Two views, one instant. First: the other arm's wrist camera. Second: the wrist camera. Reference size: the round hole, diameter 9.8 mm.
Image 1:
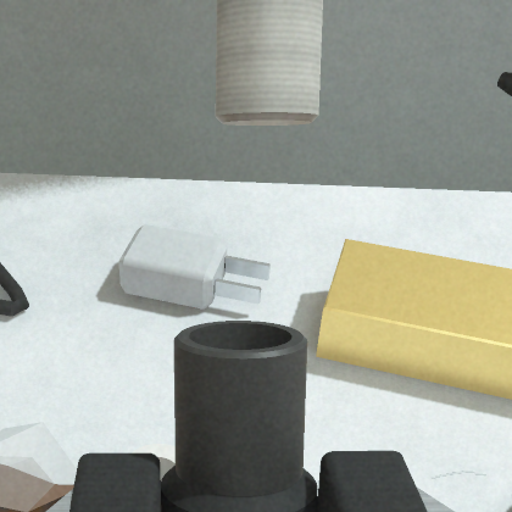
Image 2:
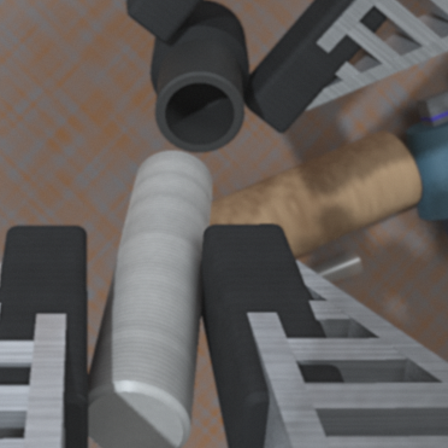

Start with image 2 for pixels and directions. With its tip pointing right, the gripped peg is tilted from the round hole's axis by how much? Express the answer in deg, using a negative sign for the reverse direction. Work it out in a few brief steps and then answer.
Tip at (174, 181)
30 mm back along its center line: (144, 360)
If it were straight, that would be at (164, 348)
The difference has a component of 19.6 px left
At about 11.23 px/mm, that's 19.6 / 11.23 = 1.7 mm
Its back end leans asin(1.7 / 30) = 3° that way, so its tip points right
Answer: 3
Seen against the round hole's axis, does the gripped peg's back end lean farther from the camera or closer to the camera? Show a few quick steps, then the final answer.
If it were straight, the gripped peg would be seen about 30° from end-on
It's seen about 33° from end-on
Its back end leans 33 - 30 = 3° farther from the camera, so its tip points closer to the camera
Answer: farther
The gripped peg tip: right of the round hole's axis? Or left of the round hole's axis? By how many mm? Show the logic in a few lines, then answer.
Tip at (174, 181), round hole at (199, 114)
Gap along the axis ≈ 19.4 mm
Pushed straight in, it lands at (178, 113)
Its miss has a component of 21.0 px left
Scale that way ≈ 7.09 px/mm
Offset = 21.0 / 7.09 = 3.0 mm
Answer: left, 3.0 mm
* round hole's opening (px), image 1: (240, 335)
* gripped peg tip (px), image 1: (266, 123)
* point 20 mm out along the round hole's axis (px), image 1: (242, 117)
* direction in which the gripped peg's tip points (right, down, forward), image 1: [0.00, 0.98, 0.22]
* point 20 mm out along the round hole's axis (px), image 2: (199, 184)
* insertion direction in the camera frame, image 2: [0.12, -0.44, 0.89]
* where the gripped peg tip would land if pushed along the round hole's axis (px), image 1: (262, 330)
